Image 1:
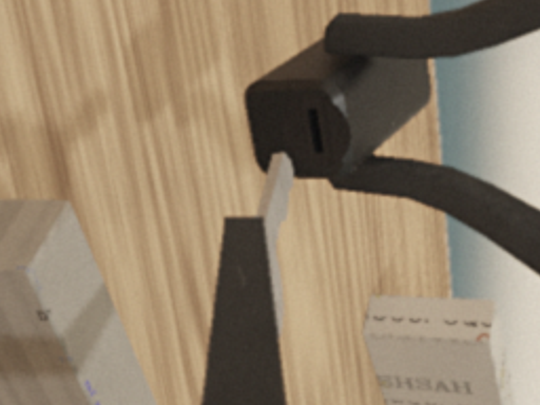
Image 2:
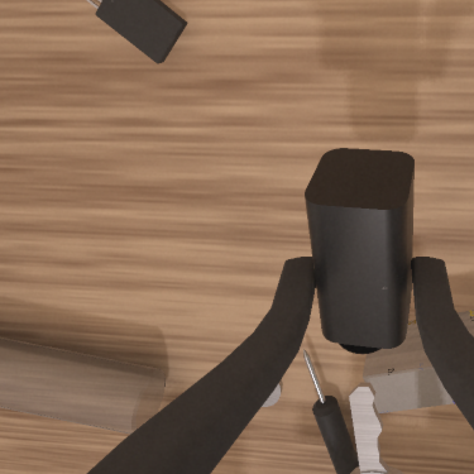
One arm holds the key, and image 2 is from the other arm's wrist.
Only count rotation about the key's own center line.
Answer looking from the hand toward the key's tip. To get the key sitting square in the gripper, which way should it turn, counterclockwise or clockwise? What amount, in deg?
Clockwise, 14 deg
